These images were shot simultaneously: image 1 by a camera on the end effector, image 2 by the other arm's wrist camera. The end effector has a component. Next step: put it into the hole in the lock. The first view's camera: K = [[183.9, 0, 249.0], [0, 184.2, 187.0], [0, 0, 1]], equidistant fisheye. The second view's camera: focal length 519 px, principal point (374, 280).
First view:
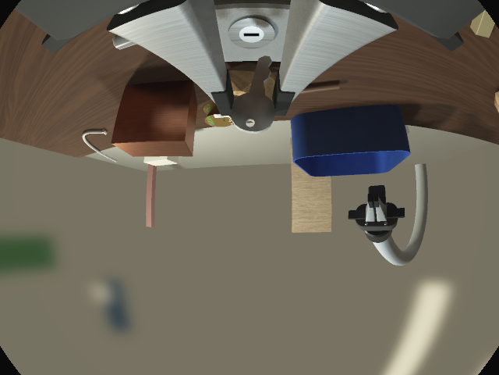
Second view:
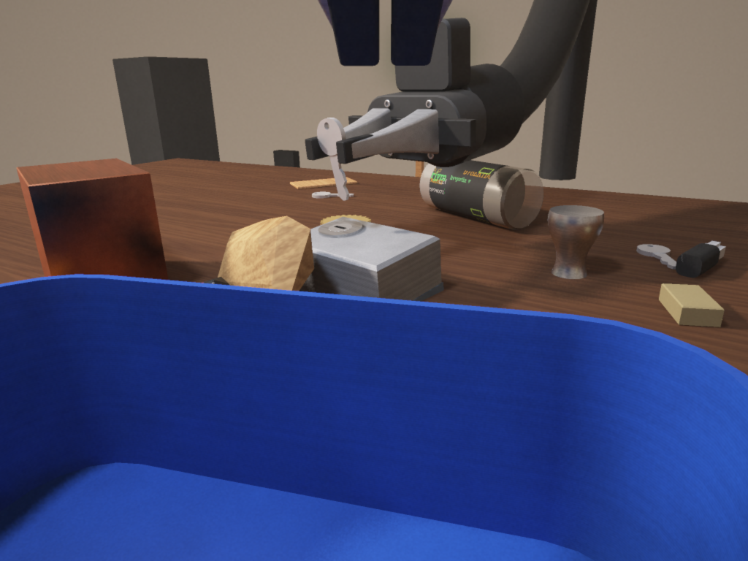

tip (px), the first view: (267, 57)
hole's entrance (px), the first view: (251, 34)
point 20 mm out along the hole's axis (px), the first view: (251, 58)
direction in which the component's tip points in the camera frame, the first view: [0.22, -0.98, 0.03]
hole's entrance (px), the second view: (340, 227)
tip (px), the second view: (345, 200)
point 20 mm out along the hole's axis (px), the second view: (336, 194)
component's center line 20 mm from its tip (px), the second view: (337, 165)
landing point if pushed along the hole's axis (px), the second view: (349, 230)
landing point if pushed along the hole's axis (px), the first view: (265, 35)

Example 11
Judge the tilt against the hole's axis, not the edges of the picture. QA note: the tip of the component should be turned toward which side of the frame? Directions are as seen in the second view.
Left

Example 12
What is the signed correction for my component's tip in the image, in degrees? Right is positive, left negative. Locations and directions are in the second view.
-6.7°

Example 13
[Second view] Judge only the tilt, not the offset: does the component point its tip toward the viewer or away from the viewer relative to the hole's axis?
toward

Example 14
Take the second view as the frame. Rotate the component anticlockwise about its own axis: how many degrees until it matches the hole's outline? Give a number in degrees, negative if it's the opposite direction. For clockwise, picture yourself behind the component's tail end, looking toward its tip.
0.0

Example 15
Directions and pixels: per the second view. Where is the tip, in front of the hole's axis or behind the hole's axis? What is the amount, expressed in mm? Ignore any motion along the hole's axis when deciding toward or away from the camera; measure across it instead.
6.6 mm in front

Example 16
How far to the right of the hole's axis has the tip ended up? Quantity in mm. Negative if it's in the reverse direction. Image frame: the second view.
5.0

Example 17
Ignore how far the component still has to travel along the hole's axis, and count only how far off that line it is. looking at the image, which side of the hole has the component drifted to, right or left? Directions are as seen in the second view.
right

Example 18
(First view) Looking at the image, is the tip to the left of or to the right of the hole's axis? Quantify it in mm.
8.2 mm right

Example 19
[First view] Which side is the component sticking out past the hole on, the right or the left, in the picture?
right
